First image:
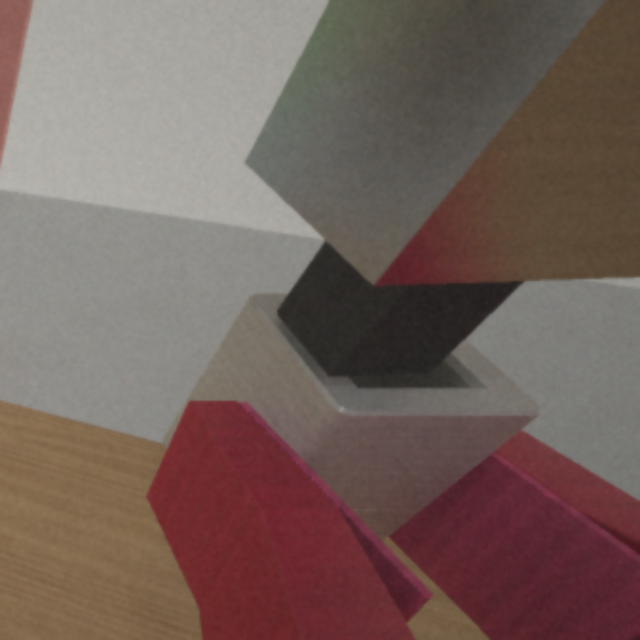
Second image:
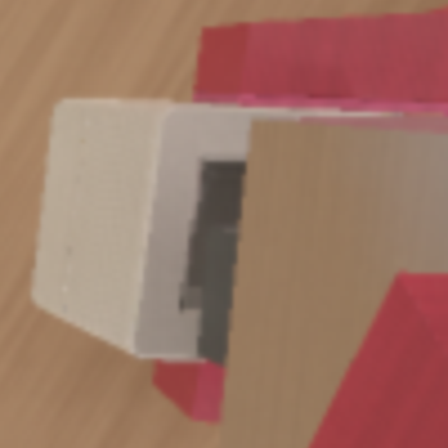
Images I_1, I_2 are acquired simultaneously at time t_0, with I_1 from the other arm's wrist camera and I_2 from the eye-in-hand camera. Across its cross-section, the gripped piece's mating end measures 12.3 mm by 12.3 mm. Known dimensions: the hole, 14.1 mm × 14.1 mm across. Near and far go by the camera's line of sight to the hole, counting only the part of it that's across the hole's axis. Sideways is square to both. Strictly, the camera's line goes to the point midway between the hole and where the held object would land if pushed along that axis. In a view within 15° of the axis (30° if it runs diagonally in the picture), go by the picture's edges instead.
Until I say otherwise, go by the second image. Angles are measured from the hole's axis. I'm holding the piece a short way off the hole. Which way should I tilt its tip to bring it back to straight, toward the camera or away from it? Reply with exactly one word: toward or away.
away
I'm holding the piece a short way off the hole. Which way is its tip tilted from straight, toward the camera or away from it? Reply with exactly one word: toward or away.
toward
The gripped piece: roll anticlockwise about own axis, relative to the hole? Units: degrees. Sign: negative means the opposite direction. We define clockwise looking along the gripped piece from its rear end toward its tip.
3
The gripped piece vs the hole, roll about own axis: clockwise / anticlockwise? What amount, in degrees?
3° anticlockwise
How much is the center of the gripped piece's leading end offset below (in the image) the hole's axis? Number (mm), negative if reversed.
4.6
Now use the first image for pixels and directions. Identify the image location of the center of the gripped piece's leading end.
(347, 343)
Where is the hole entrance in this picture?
(383, 346)
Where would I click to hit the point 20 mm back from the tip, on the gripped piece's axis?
(479, 187)
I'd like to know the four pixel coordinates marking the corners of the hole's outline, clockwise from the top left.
(298, 312), (403, 313), (477, 384), (360, 383)
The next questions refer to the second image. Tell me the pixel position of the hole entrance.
(270, 239)
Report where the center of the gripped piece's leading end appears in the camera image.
(263, 289)
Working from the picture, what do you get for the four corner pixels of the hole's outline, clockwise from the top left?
(207, 160), (356, 167), (331, 315), (186, 310)
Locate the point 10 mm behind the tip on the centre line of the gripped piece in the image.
(321, 307)
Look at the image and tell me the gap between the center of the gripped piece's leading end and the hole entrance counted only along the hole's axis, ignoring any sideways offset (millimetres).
0.4
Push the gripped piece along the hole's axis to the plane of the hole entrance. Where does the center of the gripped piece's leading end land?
(261, 288)
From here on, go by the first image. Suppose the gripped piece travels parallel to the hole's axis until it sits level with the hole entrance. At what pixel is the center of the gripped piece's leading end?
(345, 345)
